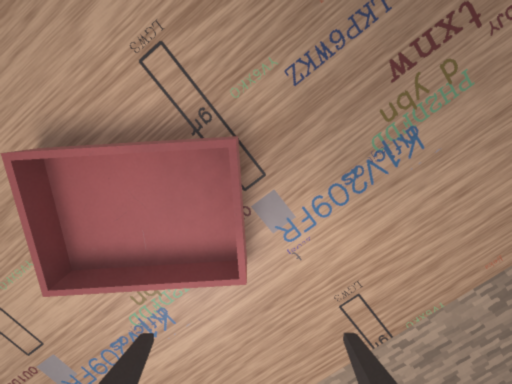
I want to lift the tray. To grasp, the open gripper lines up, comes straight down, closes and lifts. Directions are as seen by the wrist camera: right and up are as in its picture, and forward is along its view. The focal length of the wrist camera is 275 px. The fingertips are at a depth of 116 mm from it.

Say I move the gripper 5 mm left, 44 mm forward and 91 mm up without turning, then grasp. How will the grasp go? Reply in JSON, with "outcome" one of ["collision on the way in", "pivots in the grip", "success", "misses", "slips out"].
{"outcome": "collision on the way in"}

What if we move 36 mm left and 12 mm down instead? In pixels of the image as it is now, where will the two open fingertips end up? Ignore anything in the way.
(67, 364) and (258, 363)

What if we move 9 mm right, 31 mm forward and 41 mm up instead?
(192, 229) and (341, 229)

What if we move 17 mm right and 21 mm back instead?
(180, 369) and (412, 368)

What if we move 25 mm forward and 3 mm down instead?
(172, 316) and (328, 316)

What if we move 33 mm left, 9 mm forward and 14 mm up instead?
(88, 295) and (264, 295)

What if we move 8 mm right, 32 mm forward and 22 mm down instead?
(191, 346) and (339, 345)
